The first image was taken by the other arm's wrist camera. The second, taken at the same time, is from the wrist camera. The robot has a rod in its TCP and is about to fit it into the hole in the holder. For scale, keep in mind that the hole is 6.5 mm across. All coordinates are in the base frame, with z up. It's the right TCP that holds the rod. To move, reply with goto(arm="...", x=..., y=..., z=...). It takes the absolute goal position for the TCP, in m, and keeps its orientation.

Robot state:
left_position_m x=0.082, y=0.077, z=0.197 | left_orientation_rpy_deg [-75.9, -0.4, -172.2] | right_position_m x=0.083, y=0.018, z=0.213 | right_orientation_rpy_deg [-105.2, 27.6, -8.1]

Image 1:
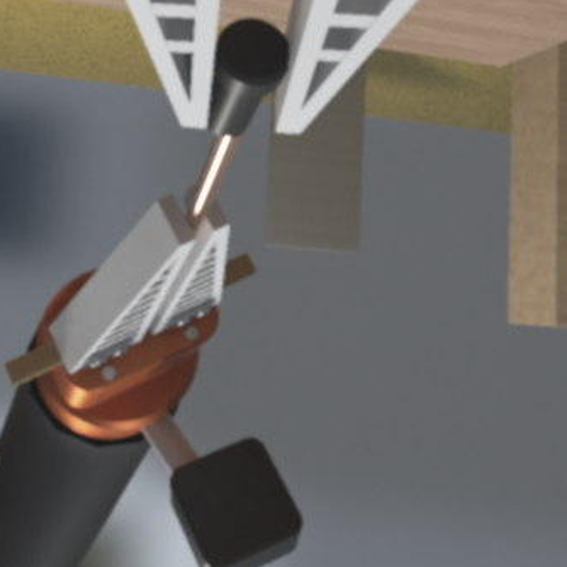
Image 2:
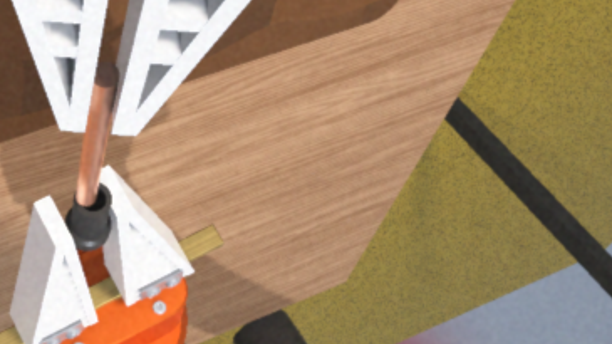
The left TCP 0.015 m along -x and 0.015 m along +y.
goto(arm="left", x=0.067, y=0.092, z=0.197)
